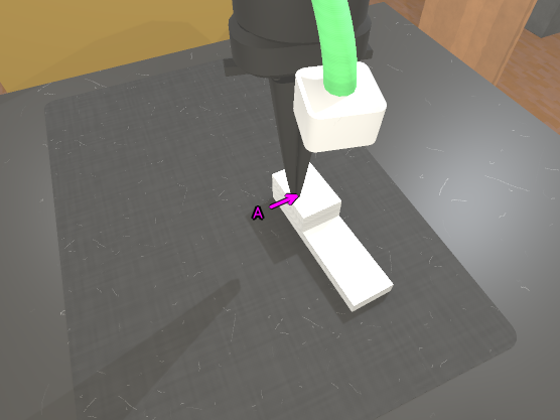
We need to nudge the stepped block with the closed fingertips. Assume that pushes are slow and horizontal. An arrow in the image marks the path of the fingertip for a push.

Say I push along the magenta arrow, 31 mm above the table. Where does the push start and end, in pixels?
From (271, 206) to (295, 196)

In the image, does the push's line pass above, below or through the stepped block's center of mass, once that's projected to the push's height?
Above it

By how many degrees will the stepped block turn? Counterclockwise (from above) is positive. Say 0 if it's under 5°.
-9
